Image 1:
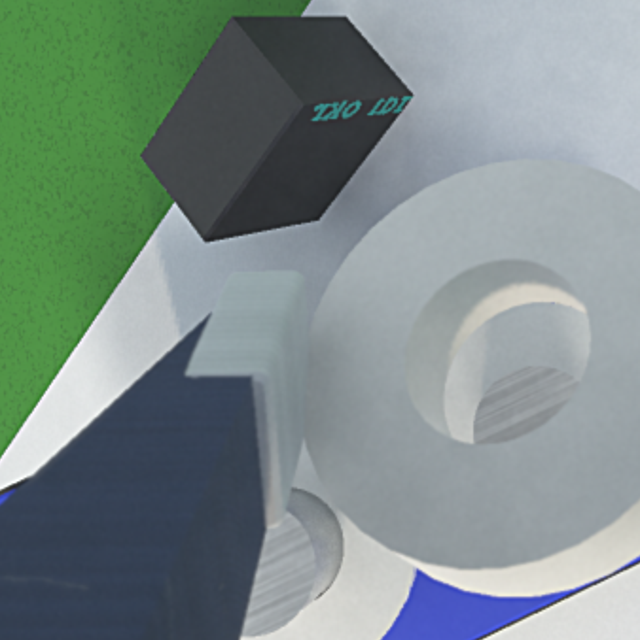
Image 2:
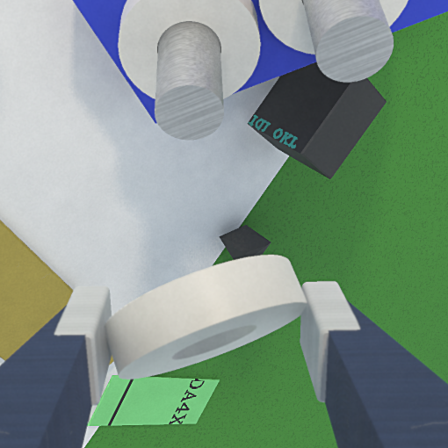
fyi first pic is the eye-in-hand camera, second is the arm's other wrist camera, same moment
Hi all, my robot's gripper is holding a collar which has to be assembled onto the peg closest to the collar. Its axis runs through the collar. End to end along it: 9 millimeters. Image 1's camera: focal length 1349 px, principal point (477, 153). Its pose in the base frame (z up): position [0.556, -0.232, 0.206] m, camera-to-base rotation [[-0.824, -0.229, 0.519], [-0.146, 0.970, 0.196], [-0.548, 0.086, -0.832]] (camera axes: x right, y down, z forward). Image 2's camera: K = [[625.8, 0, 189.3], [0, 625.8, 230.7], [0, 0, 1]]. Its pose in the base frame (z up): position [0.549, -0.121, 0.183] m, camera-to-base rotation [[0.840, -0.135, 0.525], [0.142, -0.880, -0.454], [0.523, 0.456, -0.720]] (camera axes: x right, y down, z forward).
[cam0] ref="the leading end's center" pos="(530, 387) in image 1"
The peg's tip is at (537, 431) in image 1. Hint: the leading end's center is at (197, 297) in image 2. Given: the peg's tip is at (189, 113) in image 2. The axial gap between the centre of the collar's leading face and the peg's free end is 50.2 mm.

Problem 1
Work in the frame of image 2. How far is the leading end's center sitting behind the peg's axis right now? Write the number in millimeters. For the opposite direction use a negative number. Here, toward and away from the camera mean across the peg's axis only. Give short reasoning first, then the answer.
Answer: Leading end at (197, 297), peg at (189, 113)
Gap along the axis ≈ 50.2 mm
Pushed straight on, it lands at (195, 128)
Its miss has a component of 14.7 px away from the viewer
Scale that way ≈ 3.21 px/mm
Offset = 14.7 / 3.21 = 4.6 mm
Answer: 4.6
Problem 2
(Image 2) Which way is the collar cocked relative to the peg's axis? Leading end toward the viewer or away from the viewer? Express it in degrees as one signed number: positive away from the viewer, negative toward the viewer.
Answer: -21
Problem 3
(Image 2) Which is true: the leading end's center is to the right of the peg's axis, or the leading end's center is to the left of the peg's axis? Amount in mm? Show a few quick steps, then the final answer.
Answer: Leading end at (197, 297), peg at (189, 113)
Gap along the axis ≈ 50.2 mm
Pushed straight on, it lands at (195, 128)
Its miss has a component of 6.4 px to the right
Scale that way ≈ 4.1 px/mm
Offset = 6.4 / 4.1 = 1.6 mm
Answer: 1.6 mm right
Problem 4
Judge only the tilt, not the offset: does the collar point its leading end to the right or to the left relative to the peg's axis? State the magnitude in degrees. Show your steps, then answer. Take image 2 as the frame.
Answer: Leading end at (197, 297)
10 mm back along its center line: (215, 346)
If it were straight, that would be at (198, 342)
The difference has a component of 17.9 px to the right
At about 5.36 px/mm, that's 17.9 / 5.36 = 3.3 mm
Its back end leans asin(3.3 / 10) = 19° that way, so its leading end points to the left
Answer: 19° left
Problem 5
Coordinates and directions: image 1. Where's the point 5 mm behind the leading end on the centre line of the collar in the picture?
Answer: (512, 367)
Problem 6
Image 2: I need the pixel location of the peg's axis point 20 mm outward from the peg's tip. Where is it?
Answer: (189, 171)
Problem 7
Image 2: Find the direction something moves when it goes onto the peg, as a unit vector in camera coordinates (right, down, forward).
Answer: [0.00, -0.76, 0.65]
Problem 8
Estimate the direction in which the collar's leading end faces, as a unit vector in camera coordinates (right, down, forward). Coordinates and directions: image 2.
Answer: [-0.34, -0.88, 0.32]
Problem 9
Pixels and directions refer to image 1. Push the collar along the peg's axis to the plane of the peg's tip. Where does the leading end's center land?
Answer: (525, 395)
